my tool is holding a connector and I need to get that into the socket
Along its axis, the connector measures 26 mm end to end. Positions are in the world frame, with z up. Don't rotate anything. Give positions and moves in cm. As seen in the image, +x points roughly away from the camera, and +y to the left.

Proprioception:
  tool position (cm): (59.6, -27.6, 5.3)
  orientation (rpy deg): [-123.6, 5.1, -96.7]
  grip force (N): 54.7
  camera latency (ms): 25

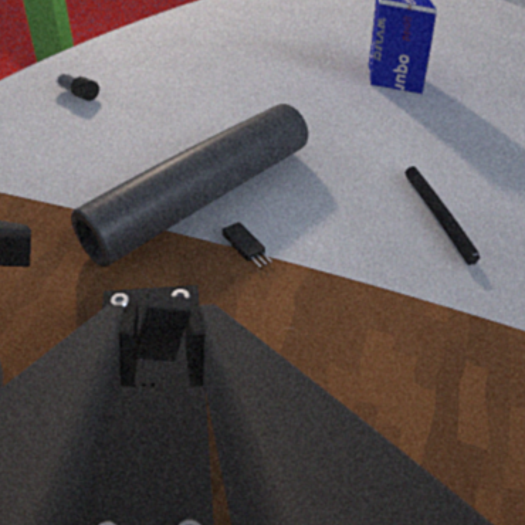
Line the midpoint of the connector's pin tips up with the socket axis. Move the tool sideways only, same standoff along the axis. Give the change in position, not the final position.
(0.5, 0.3, 0.0)

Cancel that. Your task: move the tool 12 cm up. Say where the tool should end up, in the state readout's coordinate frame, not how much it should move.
(59.6, -27.6, 17.3)

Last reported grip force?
54.7 N
